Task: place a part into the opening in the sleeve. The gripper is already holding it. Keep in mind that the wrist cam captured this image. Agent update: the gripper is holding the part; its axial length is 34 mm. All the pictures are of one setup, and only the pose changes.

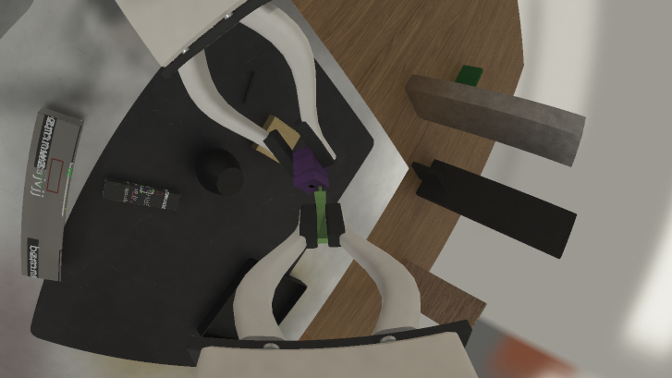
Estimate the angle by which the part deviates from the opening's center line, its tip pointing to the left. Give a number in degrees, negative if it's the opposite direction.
-1

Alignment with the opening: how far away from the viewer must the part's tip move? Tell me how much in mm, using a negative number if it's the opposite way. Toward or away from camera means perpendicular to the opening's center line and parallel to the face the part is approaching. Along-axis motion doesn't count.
+1

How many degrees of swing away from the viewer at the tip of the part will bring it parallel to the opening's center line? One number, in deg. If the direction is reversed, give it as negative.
-3

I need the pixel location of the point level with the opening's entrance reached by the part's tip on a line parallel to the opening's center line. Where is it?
[319, 185]

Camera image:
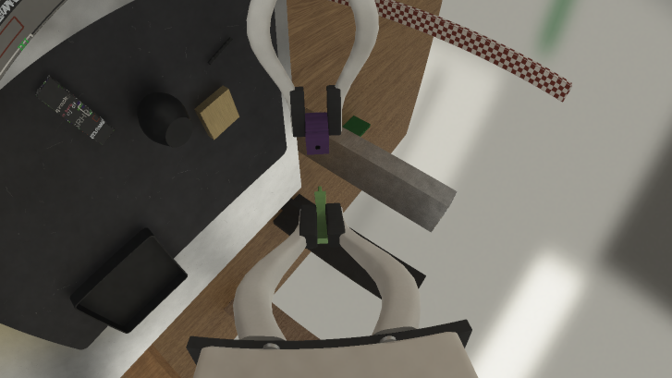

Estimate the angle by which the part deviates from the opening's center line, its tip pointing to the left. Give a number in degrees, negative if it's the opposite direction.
0

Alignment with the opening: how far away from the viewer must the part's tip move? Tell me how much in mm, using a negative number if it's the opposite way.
0

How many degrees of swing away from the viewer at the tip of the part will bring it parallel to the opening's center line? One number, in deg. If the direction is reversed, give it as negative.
0

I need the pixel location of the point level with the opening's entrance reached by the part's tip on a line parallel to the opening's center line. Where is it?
[317, 147]

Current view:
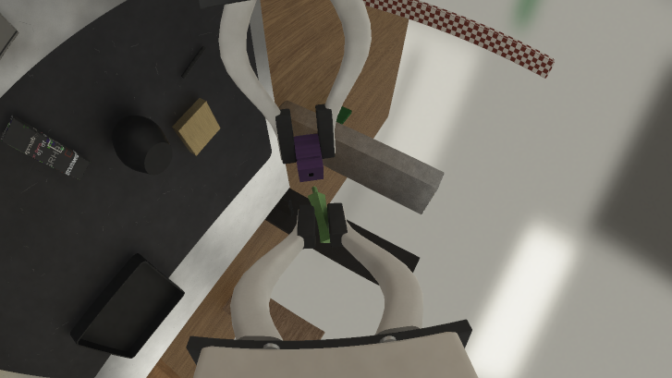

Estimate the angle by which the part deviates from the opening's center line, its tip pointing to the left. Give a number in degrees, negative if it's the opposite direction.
+7

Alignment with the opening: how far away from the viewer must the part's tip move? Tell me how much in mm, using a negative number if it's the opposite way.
-4

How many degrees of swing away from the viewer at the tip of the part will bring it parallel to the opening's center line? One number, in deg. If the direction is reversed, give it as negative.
+3

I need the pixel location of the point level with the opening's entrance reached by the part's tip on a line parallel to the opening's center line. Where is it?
[312, 177]

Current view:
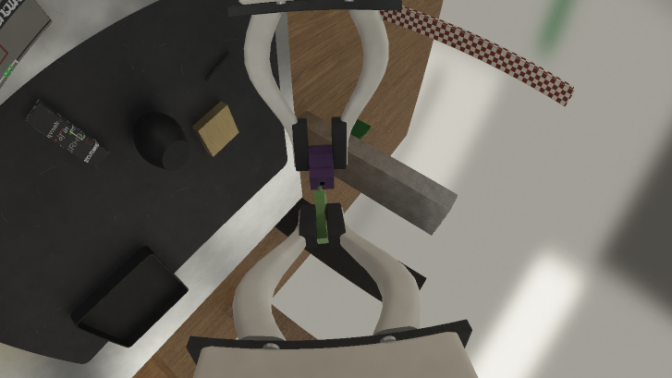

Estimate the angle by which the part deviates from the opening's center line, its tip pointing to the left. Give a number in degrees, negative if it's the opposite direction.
0

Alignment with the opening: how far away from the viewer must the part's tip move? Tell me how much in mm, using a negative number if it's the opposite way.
+3

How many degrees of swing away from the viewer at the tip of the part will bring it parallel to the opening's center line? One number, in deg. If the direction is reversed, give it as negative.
0

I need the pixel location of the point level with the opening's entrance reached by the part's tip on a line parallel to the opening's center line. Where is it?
[319, 181]

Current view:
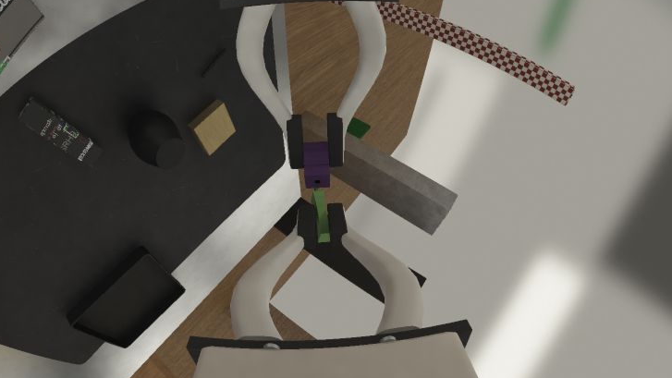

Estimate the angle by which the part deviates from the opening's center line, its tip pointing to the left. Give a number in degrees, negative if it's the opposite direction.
+7

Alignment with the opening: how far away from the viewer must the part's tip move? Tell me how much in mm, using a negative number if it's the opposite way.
-6

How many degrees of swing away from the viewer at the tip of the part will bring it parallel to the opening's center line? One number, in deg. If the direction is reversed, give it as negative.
-10

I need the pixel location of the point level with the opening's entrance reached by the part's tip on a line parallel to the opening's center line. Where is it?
[315, 186]
